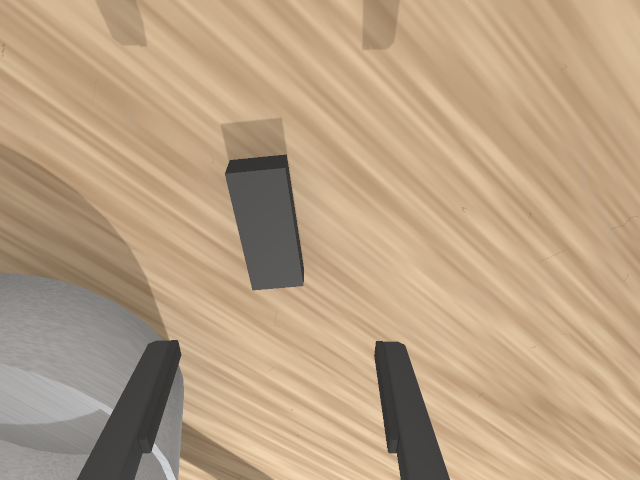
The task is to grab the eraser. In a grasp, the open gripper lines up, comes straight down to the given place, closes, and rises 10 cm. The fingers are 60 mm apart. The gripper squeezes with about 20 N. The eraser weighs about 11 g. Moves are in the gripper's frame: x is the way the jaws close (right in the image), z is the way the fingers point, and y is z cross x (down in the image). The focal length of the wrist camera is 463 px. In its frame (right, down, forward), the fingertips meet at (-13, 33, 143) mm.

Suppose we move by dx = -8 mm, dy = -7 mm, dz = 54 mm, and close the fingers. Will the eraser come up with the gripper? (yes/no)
yes

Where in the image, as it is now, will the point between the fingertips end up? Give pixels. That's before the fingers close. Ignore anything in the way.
(265, 232)
